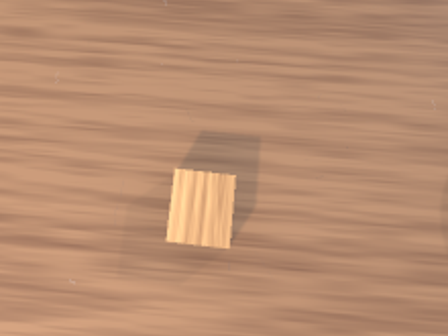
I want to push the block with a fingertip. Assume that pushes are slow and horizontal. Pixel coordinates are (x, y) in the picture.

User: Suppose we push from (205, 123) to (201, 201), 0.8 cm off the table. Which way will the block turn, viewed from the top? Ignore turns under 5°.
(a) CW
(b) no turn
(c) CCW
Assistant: b
